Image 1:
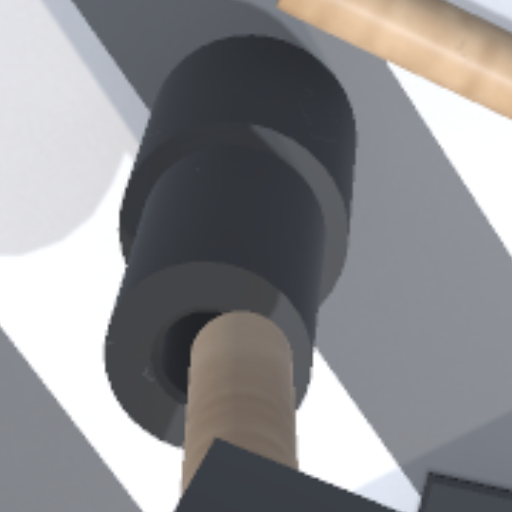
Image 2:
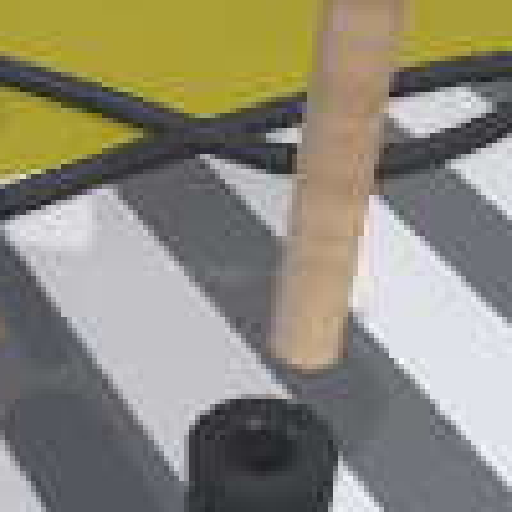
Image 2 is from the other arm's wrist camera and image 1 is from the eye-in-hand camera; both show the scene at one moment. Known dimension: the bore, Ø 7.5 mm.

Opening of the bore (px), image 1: (208, 359)
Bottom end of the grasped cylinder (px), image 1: (241, 360)
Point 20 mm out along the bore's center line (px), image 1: (184, 475)
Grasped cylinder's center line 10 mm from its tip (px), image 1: (240, 404)
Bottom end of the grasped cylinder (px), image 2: (304, 347)
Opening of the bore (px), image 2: (262, 445)
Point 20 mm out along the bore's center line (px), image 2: (274, 294)
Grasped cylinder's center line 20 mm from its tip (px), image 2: (334, 174)
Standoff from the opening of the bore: 10.2 mm
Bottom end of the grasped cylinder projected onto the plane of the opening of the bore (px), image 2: (296, 421)
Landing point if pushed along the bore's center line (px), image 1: (250, 306)
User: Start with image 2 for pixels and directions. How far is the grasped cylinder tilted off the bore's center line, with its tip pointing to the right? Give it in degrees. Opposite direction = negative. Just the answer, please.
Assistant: -4
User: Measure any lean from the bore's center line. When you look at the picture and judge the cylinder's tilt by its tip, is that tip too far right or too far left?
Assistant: The tip is too far left.
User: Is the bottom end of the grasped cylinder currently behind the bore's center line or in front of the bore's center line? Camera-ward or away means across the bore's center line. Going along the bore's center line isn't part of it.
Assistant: Behind
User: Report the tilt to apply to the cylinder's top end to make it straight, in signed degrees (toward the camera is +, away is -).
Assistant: +6°
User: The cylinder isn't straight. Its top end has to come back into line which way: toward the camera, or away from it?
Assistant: toward
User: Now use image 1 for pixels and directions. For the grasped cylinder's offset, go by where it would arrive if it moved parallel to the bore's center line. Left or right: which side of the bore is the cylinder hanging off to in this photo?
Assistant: right
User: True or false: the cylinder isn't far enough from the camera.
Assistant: True
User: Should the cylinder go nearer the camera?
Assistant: No
